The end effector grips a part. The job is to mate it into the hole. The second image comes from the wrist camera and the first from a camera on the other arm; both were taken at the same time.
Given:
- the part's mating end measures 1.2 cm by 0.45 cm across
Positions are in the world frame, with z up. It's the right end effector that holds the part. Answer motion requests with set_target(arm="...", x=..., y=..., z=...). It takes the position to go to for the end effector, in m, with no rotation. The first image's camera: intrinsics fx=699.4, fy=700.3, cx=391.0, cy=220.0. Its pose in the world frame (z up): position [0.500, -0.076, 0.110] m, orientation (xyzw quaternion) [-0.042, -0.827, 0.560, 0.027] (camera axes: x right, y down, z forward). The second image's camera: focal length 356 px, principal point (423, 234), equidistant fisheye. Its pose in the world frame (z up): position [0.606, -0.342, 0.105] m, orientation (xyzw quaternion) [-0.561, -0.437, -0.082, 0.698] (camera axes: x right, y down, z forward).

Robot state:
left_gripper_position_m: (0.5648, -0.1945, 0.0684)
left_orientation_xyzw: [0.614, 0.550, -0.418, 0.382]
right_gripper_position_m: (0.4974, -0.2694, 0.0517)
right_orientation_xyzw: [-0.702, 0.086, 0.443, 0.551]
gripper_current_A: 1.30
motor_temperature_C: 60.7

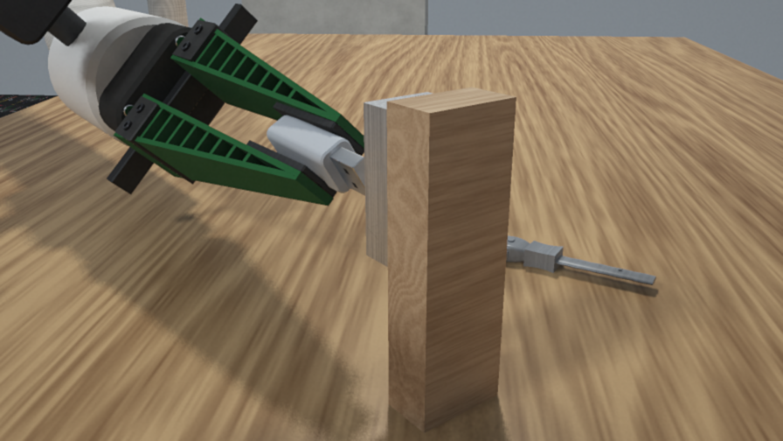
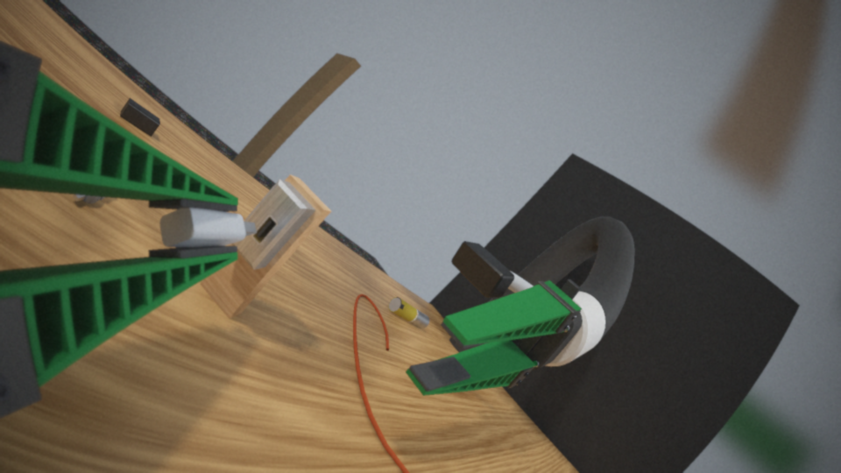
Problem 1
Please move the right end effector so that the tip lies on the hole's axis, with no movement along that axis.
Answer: set_target(arm="right", x=0.4997, y=-0.2680, z=0.0551)
